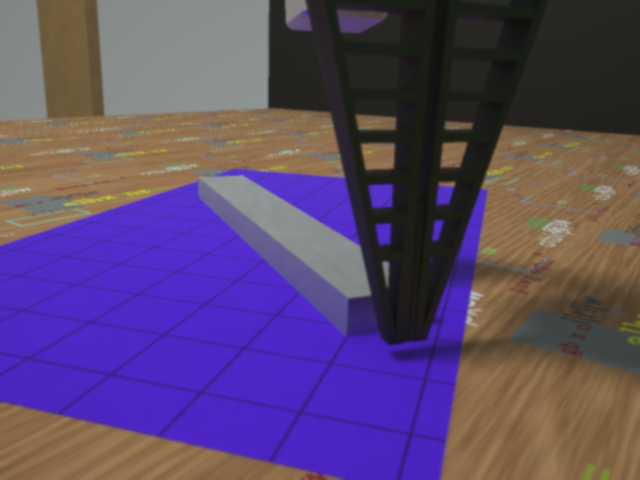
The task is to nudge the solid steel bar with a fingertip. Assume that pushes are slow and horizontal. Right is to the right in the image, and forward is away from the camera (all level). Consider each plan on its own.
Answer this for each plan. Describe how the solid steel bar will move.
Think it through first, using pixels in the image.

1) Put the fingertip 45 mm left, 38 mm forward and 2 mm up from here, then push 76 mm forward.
Center of mass: (276, 227)
Path: (259, 284) to (275, 229)
The line of the push goes through the center of mass.
The fingertip meets that side 67° from head-on, so it slides along it, and the force ends up right of the center of mass.
That turns it counterclockwise.
Answer: It slides, and turns counterclockwise by about 10° (seen from above).

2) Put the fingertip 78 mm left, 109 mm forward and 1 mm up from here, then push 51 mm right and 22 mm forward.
Center of mass: (276, 227)
Path: (203, 230) to (313, 222)
Looking along the push, its line passes 5 mm left of the center of mass.
Pushing on the left turns it clockwise.
Answer: It slides, and turns clockwise by about 20° (seen from above).

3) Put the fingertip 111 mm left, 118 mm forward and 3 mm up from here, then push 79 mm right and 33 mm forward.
Center of mass: (276, 227)
Path: (139, 219) to (305, 209)
Looking along the push, its line passes 26 mm left of the center of mass.
Pushing on the left turns it clockwise.
Answer: It slides, and turns clockwise by about 25° (seen from above).

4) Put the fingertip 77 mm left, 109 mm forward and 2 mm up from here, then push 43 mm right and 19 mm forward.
Center of mass: (276, 227)
Path: (205, 229) to (298, 222)
Looking along the push, its line passes 5 mm left of the center of mass.
Pushing on the left turns it clockwise.
Answer: It slides, and turns clockwise by about 15° (seen from above).

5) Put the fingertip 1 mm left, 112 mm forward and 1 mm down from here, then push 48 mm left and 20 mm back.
Center of mass: (276, 227)
Path: (368, 238) to (263, 247)
Looking along the push, its line passes 22 mm left of the center of mass.
Pushing on the left turns it clockwise.
Answer: It slides, and turns clockwise by about 20° (seen from above).

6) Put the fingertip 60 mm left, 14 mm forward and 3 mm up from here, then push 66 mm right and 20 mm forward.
Center of mass: (276, 227)
Path: (205, 304) to (408, 288)
Looking along the push, its line passes 95 mm right of the center of mass.
Pushing on the right turns it counterclockwise.
Answer: It slides, and turns counterclockwise by about 15° (seen from above).
